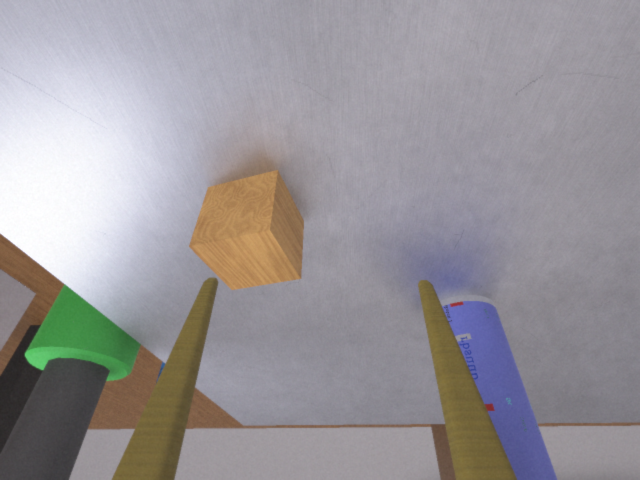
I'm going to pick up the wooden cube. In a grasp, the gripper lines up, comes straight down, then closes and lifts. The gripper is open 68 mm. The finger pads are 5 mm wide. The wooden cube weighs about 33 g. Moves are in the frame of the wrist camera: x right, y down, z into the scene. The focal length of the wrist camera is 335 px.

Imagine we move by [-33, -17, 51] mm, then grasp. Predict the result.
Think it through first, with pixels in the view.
Open fingertips: [182, 232] and [320, 234]
Their height above the table: 21 mm
Way in: clear.
The fingers overlap it by 17 mm from their tips.
Width at the pads: 40 mm
Once gripped, the pads press on it about 15° from head-on.
Weight: about 33 g
Center of mass: [253, 232], 1 mm horizontally from the middle of where it's gripped
The pads can hold that.
Answer: It's held firmly, and lifts cleanly.
